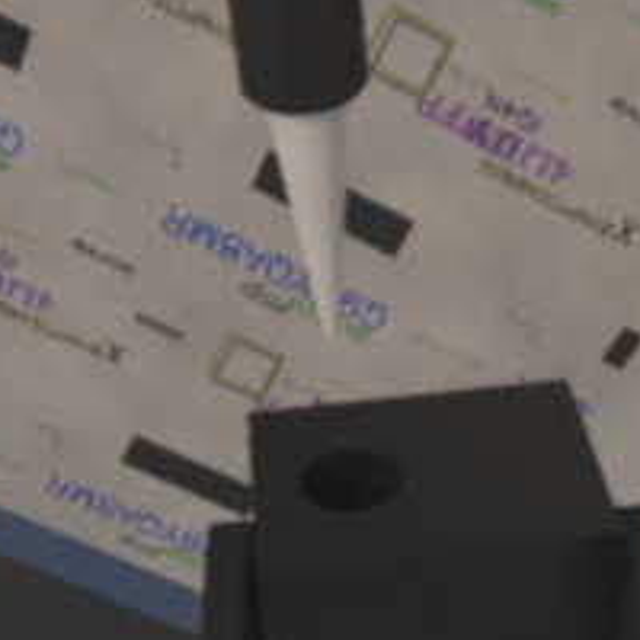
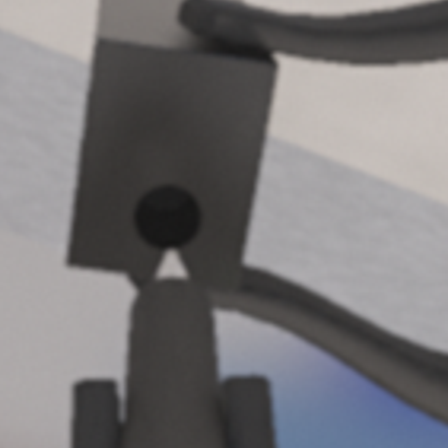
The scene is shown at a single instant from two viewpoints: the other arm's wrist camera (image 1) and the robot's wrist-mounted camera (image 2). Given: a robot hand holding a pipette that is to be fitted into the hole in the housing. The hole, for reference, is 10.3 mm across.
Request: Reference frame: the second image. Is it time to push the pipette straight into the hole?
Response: Yes. It's lined up and straight, so guide it straight in.

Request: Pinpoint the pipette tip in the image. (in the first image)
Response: [332, 332]

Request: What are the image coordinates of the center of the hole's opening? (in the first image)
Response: [351, 480]

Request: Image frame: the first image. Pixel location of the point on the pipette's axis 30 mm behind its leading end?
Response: [296, 6]

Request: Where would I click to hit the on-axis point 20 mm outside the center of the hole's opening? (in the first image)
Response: [335, 306]

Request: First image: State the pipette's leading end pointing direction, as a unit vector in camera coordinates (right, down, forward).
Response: [0.06, 0.80, 0.60]

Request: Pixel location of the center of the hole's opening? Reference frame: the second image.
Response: [167, 218]

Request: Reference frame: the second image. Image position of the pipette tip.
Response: [171, 256]

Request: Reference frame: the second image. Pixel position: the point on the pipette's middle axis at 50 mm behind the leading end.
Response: [172, 402]

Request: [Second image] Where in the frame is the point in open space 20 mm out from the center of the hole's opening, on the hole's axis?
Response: [171, 258]

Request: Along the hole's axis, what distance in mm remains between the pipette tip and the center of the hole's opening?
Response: 17 mm

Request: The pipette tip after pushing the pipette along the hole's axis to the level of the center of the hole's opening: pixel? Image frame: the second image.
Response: [167, 221]

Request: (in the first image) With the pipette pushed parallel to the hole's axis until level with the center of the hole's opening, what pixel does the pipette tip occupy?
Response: [346, 481]

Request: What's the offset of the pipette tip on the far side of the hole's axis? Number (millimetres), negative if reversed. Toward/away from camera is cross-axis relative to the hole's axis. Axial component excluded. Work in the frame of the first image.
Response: 0

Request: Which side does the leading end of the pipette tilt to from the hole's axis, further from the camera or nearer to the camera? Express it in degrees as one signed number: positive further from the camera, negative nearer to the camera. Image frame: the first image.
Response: -1

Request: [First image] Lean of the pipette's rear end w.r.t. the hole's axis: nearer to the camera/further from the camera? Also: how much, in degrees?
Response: Further, 1 degree
